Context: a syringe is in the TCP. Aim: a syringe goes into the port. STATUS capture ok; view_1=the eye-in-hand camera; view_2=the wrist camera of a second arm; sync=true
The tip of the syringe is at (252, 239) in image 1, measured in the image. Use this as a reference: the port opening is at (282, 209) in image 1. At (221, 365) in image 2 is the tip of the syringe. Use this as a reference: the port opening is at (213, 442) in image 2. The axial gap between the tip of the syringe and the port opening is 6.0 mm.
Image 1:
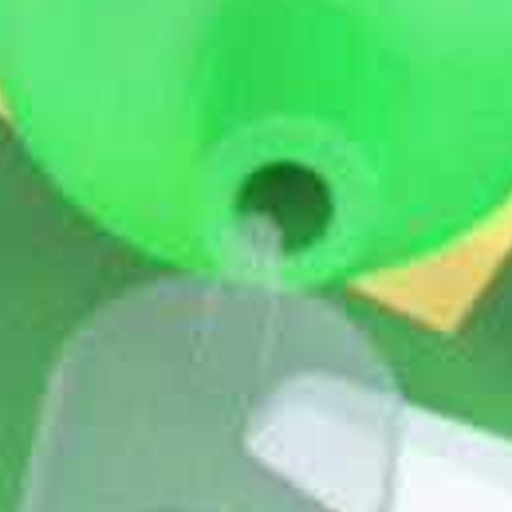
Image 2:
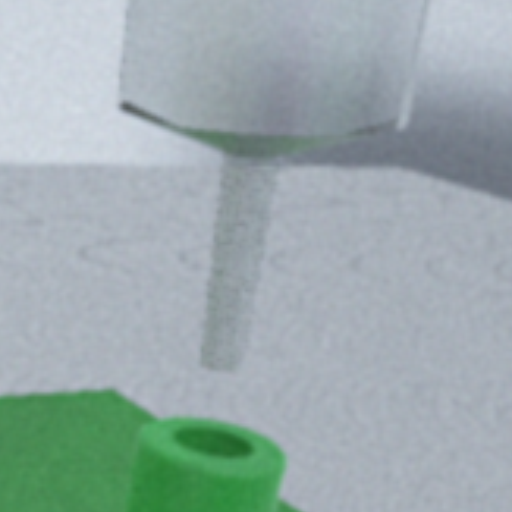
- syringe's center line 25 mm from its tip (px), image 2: (267, 46)
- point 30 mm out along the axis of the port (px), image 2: (297, 66)
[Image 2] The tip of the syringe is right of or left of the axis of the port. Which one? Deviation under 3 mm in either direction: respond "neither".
neither
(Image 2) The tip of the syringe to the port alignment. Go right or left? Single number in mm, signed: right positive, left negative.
0.7
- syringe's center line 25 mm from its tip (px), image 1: (213, 482)
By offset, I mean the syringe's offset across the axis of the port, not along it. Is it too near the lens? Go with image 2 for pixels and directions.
No
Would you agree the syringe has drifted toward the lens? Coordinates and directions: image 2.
No
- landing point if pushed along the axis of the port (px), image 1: (256, 191)
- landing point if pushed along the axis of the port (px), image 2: (206, 432)
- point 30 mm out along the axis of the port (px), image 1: (265, 474)
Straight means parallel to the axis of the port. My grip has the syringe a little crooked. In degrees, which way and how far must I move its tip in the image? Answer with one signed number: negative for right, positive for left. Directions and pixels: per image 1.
3°
